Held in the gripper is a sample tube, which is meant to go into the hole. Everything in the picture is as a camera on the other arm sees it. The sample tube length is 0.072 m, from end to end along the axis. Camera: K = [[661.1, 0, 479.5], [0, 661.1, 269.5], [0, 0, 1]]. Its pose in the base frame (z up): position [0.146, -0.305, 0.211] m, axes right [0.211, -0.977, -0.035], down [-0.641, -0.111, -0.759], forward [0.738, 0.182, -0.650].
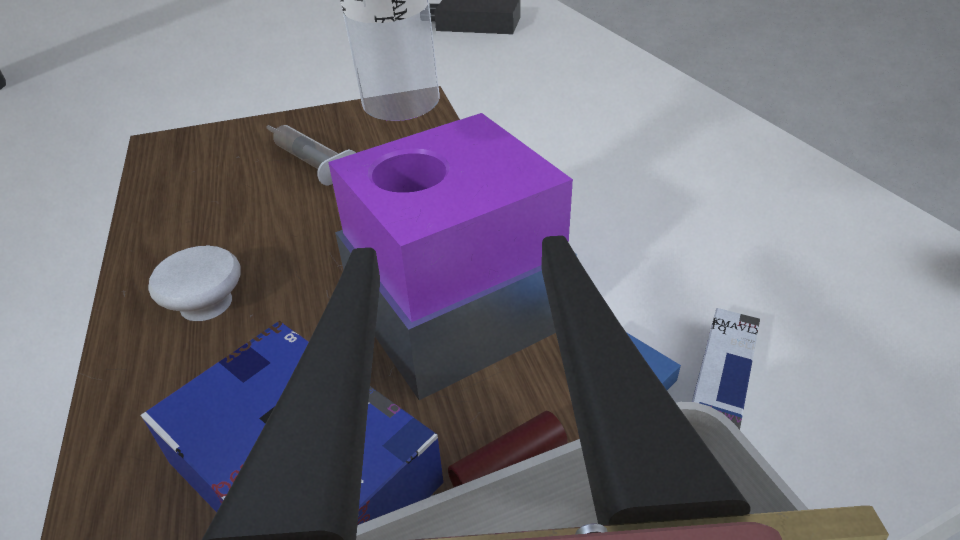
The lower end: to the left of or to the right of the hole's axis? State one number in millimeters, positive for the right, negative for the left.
0.3
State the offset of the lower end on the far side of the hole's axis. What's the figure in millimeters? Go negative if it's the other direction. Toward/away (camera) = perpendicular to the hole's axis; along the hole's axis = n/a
0.3
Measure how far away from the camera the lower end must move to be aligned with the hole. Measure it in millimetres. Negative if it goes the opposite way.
-0.3
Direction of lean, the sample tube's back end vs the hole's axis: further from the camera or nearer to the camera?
Nearer
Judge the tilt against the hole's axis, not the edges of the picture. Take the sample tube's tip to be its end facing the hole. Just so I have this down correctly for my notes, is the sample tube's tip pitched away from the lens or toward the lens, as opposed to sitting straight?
Away
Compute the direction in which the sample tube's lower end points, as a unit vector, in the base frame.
[0.08, -0.01, -1.00]
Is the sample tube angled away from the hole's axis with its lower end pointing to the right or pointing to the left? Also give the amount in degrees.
Right, 2°
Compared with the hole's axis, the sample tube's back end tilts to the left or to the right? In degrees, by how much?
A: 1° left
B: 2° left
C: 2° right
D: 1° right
B
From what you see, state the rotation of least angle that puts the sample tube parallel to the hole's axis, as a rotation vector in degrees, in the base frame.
[0, 4, 0]
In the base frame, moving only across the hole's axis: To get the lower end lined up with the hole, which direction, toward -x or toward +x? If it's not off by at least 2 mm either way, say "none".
none
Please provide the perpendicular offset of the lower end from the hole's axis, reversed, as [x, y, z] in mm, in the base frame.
[-0.4, 0.2, 0.0]
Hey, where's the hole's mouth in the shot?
(408, 169)
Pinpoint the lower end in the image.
(401, 101)
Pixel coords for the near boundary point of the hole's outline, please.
(411, 190)
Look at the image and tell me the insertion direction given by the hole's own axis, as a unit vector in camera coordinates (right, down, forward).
[0.03, 0.76, 0.65]
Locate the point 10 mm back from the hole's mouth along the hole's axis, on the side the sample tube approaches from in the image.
(405, 146)
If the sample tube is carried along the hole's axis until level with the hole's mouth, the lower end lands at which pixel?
(409, 169)
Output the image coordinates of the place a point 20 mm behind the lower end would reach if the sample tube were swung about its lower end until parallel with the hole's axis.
(394, 47)
